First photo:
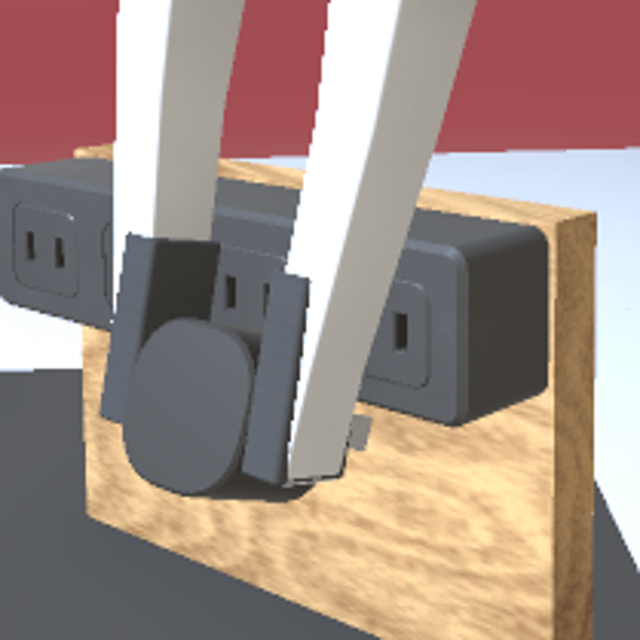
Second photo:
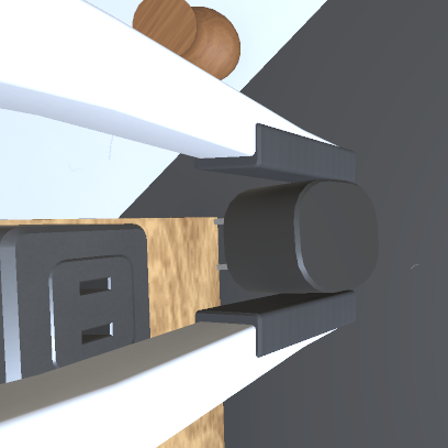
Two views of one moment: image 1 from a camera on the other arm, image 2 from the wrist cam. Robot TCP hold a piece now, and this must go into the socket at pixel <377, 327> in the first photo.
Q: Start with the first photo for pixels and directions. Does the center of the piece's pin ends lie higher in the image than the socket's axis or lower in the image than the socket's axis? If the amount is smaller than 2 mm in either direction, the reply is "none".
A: lower
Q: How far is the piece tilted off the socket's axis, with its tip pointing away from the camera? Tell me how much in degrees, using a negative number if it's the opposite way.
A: 12
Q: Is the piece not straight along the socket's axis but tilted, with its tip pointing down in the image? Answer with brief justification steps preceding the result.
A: Tip at (340, 425)
30 mm back along its center line: (236, 412)
If it were straight, that would be at (220, 468)
The difference has a component of 49.2 px up in the image
At about 5.89 px/mm, that's 49.2 / 5.89 = 8.4 mm
Its tail end leans asin(8.4 / 30) = 16° that way, so its tip points down in the image
So: yes
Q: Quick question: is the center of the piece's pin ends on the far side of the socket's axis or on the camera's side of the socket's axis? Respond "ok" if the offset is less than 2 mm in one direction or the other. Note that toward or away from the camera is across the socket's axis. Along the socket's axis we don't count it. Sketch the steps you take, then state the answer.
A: The first photo: tip at (340, 425), socket at (377, 327)
The second photo: tip at (225, 244), socket at (96, 309)
Let g be the gap along the axis, d the offset away from the first photo's camera, and s the offset downward in the first photo
s ≈ 15.8 mm
In the first photo it looks 11.8 mm out along the axis: 0.7 g + 0.71 d - 0.03 s = 11.8
In the second photo it looks -18.4 mm across the axis (down is positive): 0.8 d - 0.6 s = -18.4
Solving: g = 28.8 mm, d = -11.1 mm
So: camera's side
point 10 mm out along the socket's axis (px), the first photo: (344, 337)
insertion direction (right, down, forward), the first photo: [0.67, -0.10, 0.73]
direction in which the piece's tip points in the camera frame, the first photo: [0.58, 0.23, 0.78]
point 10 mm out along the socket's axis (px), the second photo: (133, 309)
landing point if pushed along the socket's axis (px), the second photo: (127, 244)
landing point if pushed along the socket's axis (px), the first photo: (439, 389)
